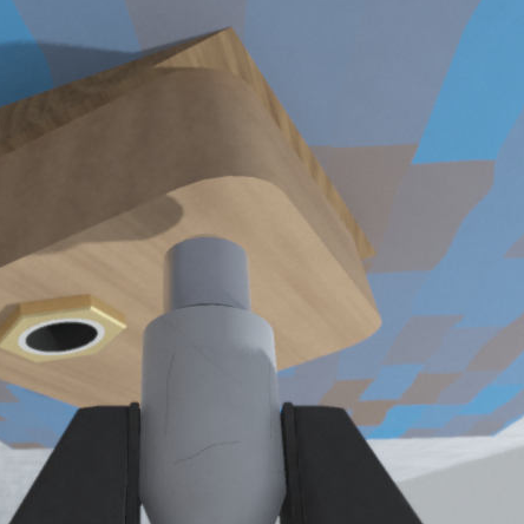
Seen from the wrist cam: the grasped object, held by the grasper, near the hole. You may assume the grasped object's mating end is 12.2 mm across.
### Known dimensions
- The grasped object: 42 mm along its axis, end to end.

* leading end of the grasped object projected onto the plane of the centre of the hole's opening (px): (201, 231)
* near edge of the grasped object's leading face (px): (206, 233)
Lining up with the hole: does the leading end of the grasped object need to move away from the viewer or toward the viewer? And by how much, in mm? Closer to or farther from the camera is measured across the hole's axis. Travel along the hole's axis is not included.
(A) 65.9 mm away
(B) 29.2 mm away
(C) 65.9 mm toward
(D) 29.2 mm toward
B
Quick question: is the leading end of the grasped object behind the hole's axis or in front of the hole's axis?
in front
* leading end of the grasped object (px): (205, 250)
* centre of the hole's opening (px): (61, 337)
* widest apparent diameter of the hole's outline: 73 px
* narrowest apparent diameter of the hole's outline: 30 px
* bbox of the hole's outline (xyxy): [25, 321, 97, 352]
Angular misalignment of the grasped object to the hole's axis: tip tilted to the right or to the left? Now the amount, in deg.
right, 10°
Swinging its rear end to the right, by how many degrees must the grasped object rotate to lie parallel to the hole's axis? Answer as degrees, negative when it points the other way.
10
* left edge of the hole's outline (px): (25, 343)
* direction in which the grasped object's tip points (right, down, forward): [0.00, -0.83, 0.56]
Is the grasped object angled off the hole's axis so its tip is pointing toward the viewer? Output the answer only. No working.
no
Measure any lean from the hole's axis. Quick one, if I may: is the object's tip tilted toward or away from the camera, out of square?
Away
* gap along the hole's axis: 3.4 mm
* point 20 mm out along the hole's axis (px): (73, 448)
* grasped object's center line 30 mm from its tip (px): (210, 455)
